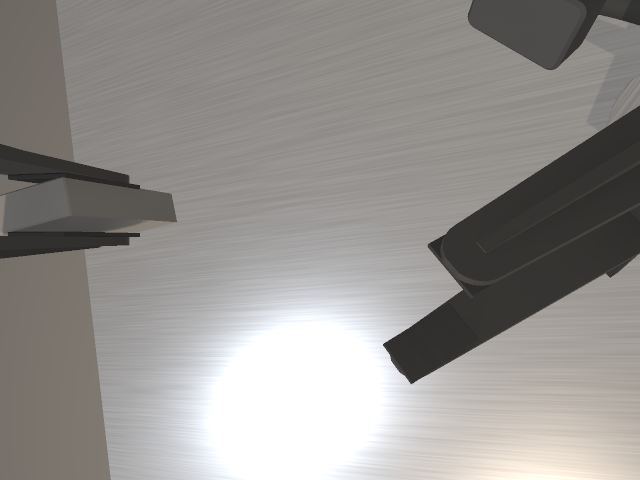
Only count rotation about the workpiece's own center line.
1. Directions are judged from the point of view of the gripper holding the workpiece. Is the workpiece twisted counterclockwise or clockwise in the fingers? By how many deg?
13 deg counterclockwise
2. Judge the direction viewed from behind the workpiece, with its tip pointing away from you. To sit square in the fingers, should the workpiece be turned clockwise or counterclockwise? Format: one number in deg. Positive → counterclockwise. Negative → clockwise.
-13
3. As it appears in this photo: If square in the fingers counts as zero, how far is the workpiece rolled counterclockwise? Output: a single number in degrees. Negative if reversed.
13
